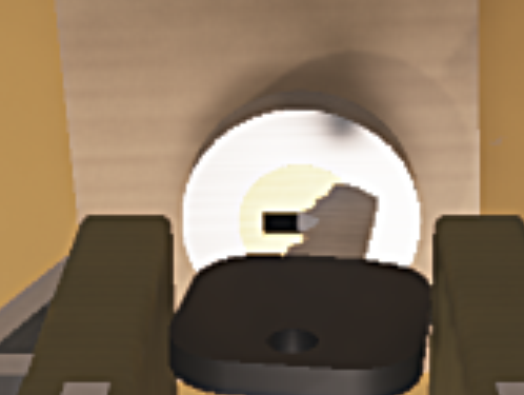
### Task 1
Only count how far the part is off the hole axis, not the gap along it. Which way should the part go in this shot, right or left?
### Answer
It should go left.
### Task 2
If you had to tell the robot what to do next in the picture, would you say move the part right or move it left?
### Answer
I'd say move it left.
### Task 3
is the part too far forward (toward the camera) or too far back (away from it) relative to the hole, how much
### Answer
too far forward, 6.2 mm
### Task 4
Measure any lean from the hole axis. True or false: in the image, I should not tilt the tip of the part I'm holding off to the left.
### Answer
False
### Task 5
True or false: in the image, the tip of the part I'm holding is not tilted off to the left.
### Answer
True
